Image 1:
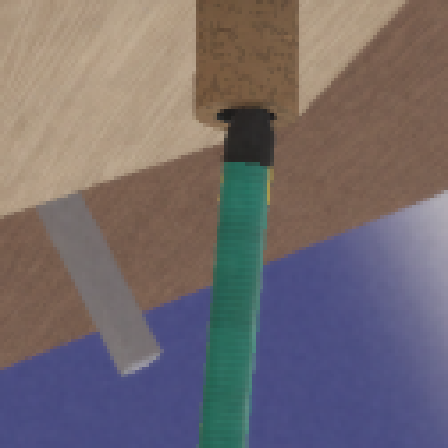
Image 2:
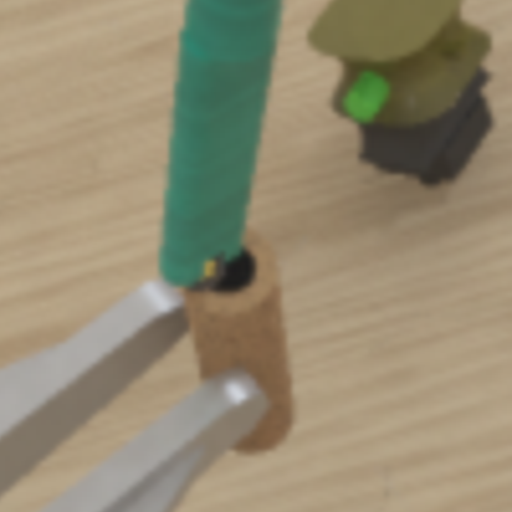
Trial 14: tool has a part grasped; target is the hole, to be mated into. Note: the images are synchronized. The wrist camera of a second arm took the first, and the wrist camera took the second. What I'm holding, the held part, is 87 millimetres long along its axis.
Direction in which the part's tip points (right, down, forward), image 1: [0.08, -0.99, 0.06]
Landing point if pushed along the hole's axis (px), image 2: (197, 281)
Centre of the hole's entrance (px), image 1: (245, 116)
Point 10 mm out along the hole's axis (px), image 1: (244, 220)
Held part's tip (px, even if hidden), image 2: (197, 280)
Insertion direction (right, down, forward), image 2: [0.02, 0.43, 0.90]
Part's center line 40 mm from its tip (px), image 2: (225, 68)
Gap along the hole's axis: 0.3 mm
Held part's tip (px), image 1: (252, 109)
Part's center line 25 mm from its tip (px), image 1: (228, 381)
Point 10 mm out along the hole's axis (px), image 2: (220, 222)
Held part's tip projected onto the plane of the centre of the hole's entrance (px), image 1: (252, 106)

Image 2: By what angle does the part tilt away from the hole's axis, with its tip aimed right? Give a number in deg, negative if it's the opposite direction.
-8

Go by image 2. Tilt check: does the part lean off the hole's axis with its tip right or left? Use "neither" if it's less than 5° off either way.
Left
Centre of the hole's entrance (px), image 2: (228, 268)
